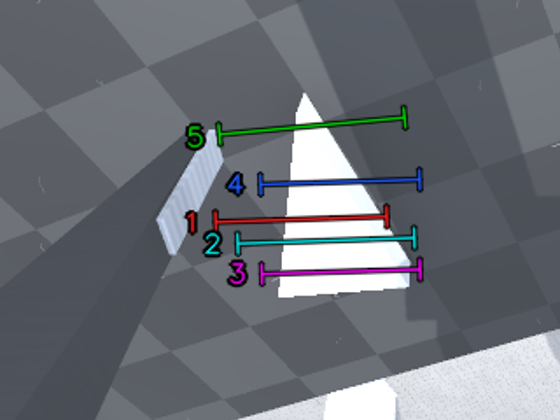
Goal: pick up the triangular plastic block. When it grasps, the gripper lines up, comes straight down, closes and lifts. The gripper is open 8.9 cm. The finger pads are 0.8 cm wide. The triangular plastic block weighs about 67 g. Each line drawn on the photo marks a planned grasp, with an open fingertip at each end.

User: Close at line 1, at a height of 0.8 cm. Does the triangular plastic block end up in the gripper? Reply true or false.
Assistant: true
